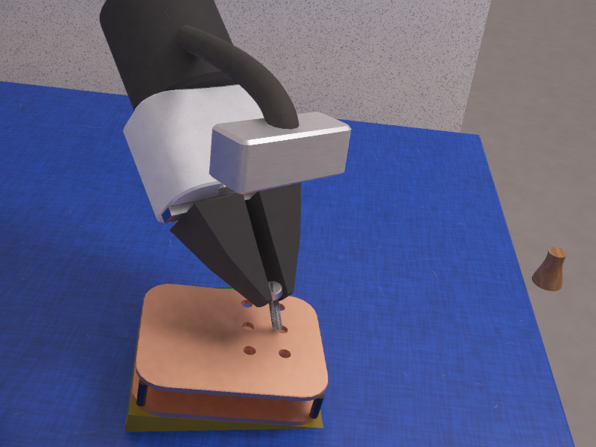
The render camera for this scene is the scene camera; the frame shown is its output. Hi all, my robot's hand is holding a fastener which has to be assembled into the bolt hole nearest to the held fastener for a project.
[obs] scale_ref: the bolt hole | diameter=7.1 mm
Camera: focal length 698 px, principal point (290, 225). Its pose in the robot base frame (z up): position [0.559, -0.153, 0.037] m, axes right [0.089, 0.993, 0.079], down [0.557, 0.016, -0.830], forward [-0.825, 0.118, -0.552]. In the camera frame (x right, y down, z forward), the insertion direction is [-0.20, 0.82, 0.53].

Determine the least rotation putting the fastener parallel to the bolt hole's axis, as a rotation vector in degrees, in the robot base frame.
[-17, -5, 1]
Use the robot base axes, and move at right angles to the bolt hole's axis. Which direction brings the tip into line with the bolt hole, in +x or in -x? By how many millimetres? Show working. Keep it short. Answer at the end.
Move right ≈ 2.9 mm, along [0.25, 0.96, -0.12]
Move away from the camera ≈ 1.2 mm, along [-0.97, 0.24, -0.03]
x: 2.9 × 0.25 + 1.2 × -0.97 = -0.4 mm
So: 0.4 mm -x
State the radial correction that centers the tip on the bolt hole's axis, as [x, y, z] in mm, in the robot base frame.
[-0.5, 3.1, -0.4]
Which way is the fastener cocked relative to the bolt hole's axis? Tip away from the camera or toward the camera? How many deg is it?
9° away
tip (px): (277, 327)
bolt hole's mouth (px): (281, 329)
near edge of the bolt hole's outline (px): (280, 333)
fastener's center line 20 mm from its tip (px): (273, 303)
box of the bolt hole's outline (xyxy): [276, 325, 287, 333]
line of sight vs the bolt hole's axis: 49°
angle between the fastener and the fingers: 53°
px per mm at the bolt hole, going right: 1.7
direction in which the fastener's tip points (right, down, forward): [0.09, 0.77, 0.63]
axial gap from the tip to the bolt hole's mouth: 1.9 mm
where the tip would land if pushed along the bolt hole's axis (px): (276, 329)
